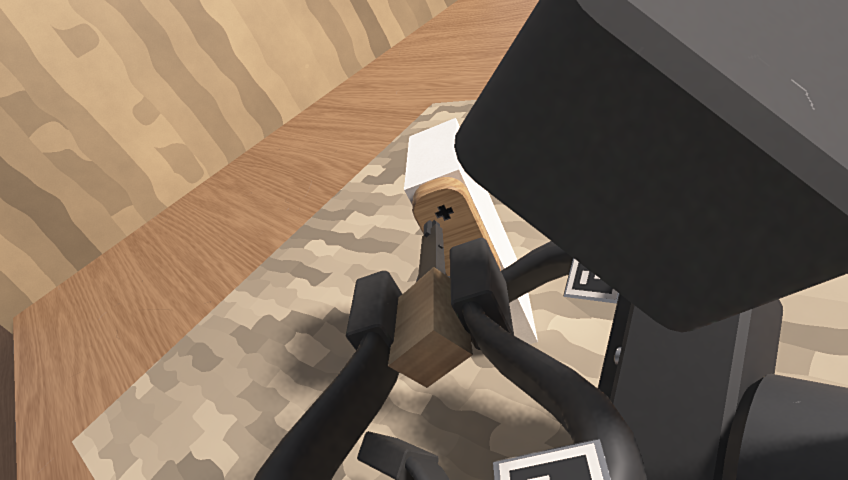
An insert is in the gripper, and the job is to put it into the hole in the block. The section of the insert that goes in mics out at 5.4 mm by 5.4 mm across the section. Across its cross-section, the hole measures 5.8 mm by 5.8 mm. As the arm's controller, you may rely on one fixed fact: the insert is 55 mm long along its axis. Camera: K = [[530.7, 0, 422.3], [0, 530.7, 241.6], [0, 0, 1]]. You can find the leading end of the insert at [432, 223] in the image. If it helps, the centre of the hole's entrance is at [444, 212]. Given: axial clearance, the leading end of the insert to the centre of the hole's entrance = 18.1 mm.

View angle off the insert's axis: 35 degrees
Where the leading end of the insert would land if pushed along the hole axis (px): [432, 193]

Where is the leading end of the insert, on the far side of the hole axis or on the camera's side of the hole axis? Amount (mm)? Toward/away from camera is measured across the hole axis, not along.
8.0 mm to the camera's side

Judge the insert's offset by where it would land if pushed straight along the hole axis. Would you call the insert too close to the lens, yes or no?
Yes

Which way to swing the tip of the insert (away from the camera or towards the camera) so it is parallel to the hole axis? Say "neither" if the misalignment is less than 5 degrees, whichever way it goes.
neither

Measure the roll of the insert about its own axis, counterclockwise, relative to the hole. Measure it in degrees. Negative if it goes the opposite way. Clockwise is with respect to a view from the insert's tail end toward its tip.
+25

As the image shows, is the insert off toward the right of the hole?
No

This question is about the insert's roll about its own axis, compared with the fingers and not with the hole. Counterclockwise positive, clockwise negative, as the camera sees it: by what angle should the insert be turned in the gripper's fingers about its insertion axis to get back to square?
-25°

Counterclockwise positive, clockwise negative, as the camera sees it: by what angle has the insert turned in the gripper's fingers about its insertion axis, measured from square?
25°
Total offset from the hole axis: 8.9 mm
